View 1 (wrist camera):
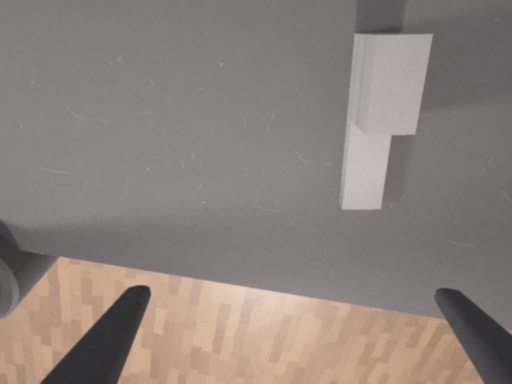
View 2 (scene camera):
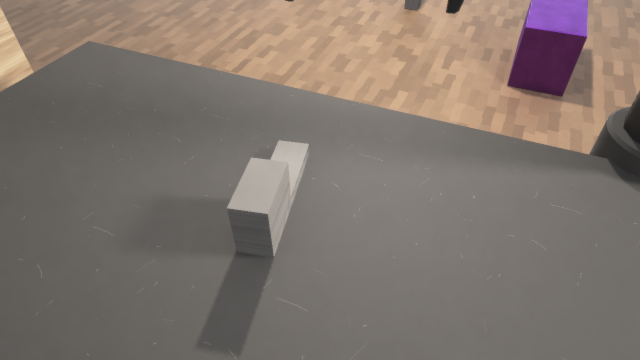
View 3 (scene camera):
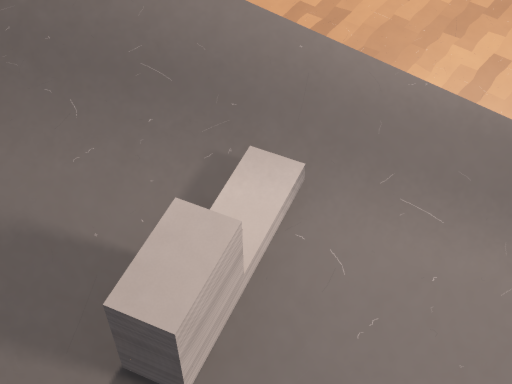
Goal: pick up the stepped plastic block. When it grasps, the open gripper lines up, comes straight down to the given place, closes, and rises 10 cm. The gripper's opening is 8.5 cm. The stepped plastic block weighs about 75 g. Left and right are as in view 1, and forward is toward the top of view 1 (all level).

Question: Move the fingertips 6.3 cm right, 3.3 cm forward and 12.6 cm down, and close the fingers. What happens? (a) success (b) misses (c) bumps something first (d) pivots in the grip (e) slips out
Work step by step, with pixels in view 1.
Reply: Open fingertips: [312, 100] and [459, 101]
Their height above the table: 2.9 cm
Way in: clear.
The fingers overlap it by 1.7 cm from their tips.
Width at the pads: 2.7 cm
Once gripped, the pads press on it head-on.
Weight: about 75 g
Center of mass: [378, 103], 0.3 cm horizontally from the middle of where it's gripped
The pads can hold that.
Answer: a
